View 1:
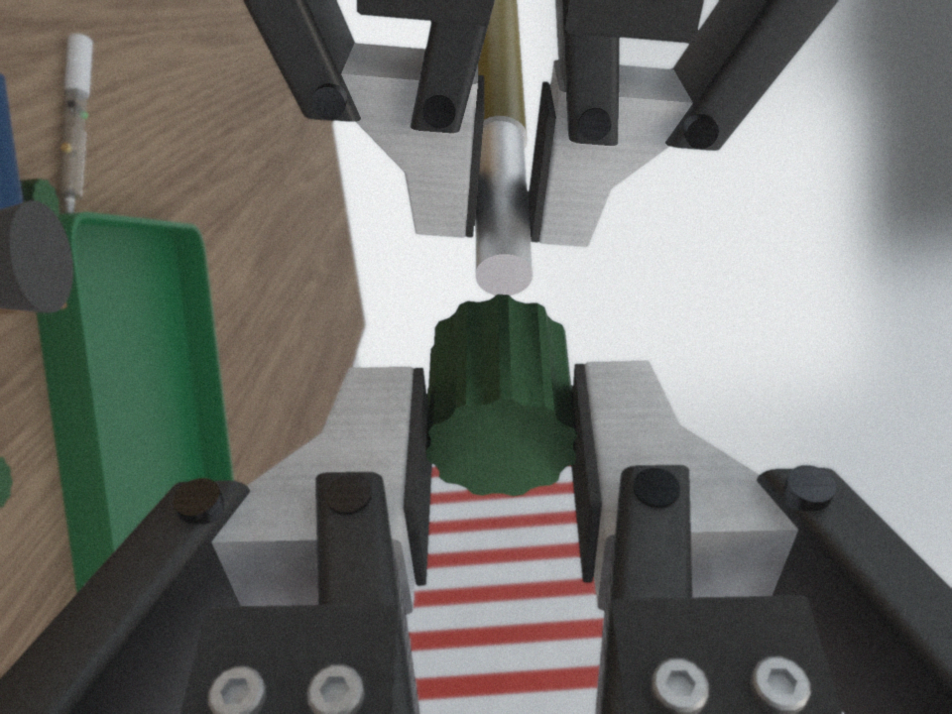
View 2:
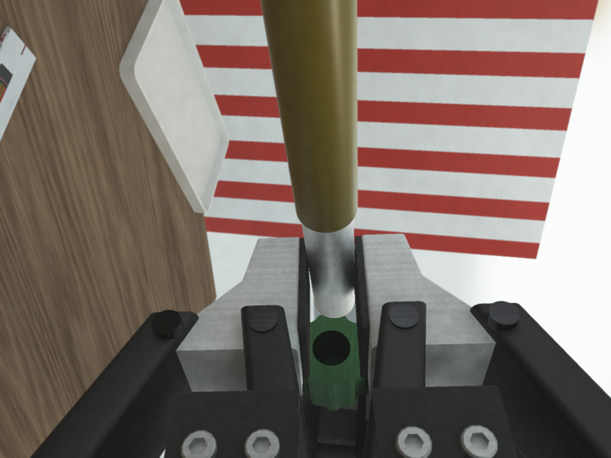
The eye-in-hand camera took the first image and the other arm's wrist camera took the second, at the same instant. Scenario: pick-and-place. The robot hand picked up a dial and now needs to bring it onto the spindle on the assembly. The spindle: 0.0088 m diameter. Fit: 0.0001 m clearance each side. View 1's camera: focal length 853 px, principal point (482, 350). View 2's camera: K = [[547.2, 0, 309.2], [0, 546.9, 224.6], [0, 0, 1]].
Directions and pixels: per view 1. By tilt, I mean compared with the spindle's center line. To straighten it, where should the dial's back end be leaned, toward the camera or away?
It should be leaned away from the camera.
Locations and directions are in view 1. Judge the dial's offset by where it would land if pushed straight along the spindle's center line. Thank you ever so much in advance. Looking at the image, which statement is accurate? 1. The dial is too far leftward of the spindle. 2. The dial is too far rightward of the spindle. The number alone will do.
1
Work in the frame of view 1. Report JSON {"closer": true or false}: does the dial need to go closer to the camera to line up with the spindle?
{"closer": false}
